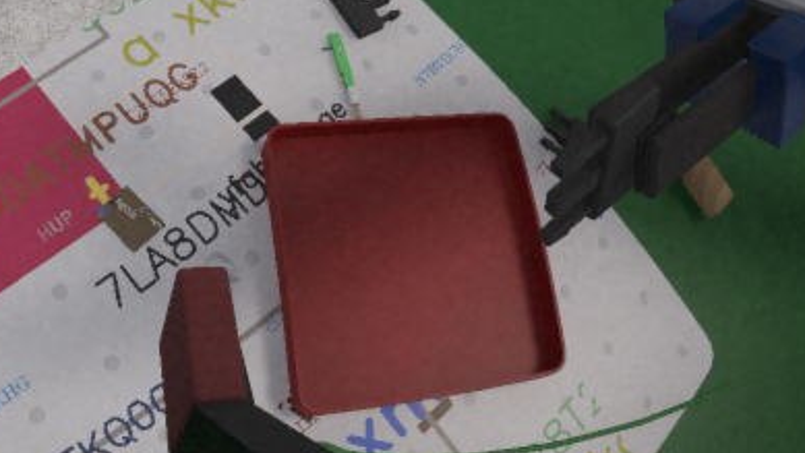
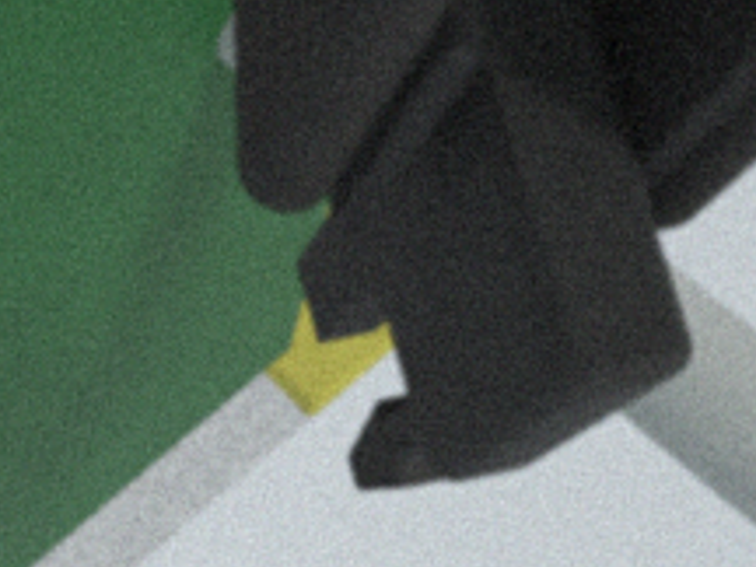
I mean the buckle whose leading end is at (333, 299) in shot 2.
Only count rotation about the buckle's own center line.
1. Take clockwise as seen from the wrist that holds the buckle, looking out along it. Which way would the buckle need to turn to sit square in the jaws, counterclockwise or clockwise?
Clockwise

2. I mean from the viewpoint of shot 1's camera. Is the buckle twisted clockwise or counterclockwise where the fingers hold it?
Clockwise

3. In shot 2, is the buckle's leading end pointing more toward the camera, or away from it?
Away
